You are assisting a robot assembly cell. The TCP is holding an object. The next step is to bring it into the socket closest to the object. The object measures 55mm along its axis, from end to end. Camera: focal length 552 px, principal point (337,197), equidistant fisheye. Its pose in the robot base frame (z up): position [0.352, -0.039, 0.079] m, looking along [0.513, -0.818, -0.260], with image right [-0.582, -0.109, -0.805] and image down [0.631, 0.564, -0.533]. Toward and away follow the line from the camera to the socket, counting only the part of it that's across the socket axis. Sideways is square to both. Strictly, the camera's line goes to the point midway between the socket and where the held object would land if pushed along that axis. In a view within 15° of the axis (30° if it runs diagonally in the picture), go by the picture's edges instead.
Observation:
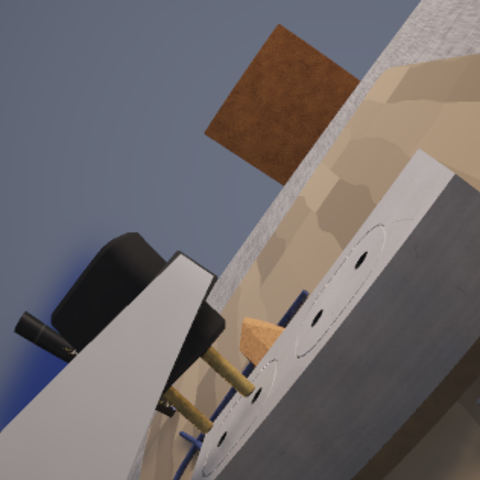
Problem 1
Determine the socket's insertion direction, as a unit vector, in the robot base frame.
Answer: [-0.05, 0.12, -0.99]
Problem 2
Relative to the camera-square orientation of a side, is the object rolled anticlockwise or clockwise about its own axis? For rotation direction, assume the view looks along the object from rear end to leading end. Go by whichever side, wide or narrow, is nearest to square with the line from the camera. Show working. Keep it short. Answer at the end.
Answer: Across its leading end, its midline runs from (205,433) to (255,388)
Square to the camera, that would run from (202,441) to (256,382)
So it's rolled about 34° clockwise
Answer: Clockwise
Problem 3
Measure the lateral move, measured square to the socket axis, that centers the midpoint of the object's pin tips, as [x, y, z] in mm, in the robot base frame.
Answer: [0.1, 0.2, 0.0]
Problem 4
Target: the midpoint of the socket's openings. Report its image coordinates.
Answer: (238,418)
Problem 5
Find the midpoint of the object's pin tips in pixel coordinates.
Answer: (229,411)
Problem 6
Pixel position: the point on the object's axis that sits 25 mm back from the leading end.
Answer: (163,350)
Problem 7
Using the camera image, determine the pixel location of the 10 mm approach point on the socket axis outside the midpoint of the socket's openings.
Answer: (208,400)
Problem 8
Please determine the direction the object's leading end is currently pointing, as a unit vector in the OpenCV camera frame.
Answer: [0.72, 0.70, 0.02]
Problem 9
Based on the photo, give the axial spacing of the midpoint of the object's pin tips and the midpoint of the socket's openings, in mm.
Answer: 3.2
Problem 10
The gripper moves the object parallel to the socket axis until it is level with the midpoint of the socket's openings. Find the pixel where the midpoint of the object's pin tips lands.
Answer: (239,417)
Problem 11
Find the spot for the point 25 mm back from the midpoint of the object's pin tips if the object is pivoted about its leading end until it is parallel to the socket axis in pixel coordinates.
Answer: (153,364)
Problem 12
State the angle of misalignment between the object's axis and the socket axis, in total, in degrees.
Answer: 11
